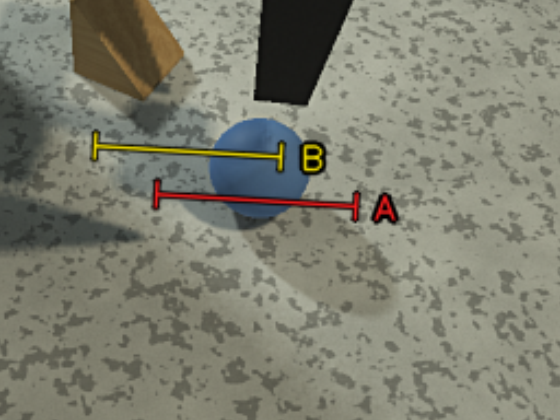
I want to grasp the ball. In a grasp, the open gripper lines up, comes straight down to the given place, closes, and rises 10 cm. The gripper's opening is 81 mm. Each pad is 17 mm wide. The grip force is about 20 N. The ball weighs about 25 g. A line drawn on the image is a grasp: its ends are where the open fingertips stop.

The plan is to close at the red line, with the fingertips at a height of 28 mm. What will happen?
It slips out as the fingers close.
